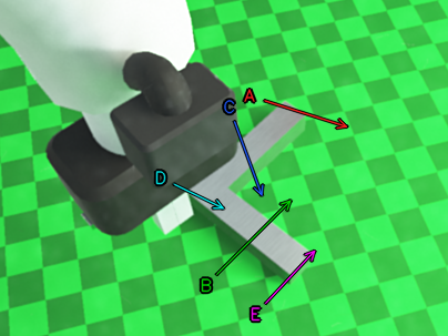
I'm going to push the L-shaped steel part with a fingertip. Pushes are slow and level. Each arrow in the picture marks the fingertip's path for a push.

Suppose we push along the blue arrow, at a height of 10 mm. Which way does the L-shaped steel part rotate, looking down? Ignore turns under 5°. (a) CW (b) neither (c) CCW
a
